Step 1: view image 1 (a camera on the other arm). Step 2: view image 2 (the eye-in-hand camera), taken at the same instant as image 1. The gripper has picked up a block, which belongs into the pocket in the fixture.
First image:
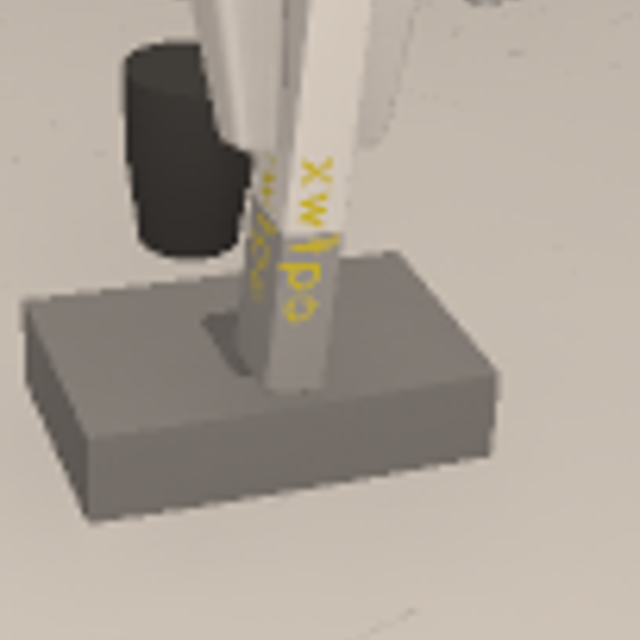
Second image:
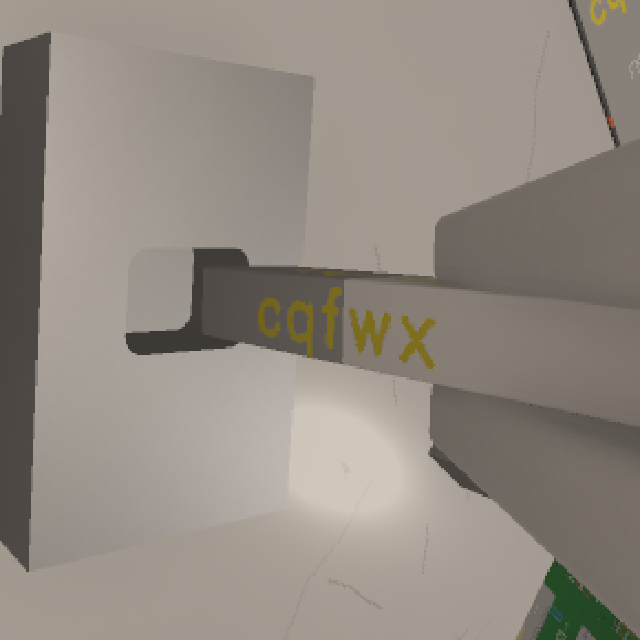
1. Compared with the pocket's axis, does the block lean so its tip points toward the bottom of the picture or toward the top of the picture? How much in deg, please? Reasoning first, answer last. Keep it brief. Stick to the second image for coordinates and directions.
Tip at (244, 298)
50 mm back along its center line: (548, 340)
If it were straight, that would be at (546, 371)
The difference has a component of 31.1 px toward the top of the picture
At about 9.86 px/mm, that's 31.1 / 9.86 = 3.2 mm
Its back end leans asin(3.2 / 50) = 4° that way, so its tip points toward the bottom of the picture
Answer: 4° down
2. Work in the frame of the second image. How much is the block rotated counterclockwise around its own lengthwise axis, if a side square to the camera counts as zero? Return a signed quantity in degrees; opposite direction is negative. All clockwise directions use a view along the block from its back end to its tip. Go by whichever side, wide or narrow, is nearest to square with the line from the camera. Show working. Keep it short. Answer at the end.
Across its tip, its midline runs from (244, 331) to (245, 265)
Square to the camera, that would run from (240, 331) to (249, 266)
So it's rolled about 8° counterclockwise
Answer: 8
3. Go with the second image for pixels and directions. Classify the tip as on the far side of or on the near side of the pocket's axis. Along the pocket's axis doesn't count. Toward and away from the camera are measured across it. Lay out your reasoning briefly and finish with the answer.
The second image: tip at (244, 298), pocket at (190, 300)
The first image: tip at (277, 367), pocket at (259, 340)
Let g be the gap along the axis, d the offset away from the second image's camera, and s the offset downward in the second image
s ≈ -2.2 mm
In the second image it looks 8.1 mm out along the axis: 0.58 g + 0.82 d + 0.01 s = 8.1
In the first image it looks -4.4 mm out along the axis: 0.86 g - 0.51 d - 0.06 s = -4.4
Solving: g = 0.4 mm, d = 9.6 mm
Answer: Far side
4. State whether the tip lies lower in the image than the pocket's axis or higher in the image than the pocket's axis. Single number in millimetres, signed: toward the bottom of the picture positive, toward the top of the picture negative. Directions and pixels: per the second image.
-2.2
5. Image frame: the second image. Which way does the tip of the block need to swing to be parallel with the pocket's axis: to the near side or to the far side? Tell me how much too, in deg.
1° to the near side
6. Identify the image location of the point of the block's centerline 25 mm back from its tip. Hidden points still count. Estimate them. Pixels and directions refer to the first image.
(293, 234)
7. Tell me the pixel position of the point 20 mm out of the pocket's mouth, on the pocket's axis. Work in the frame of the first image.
(263, 237)
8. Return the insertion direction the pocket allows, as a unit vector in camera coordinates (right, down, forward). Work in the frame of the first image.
[-0.02, 0.95, 0.32]
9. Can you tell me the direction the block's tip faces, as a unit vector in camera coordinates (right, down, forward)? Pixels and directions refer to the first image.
[-0.09, 0.95, 0.30]
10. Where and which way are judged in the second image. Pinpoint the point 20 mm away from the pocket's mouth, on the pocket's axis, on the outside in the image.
(278, 323)
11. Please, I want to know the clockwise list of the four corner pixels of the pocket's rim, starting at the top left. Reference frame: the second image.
(129, 248), (250, 248), (244, 346), (124, 357)
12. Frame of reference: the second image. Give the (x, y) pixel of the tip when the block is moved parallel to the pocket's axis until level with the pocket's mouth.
(243, 298)
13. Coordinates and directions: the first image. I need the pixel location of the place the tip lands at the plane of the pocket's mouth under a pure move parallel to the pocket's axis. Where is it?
(277, 369)
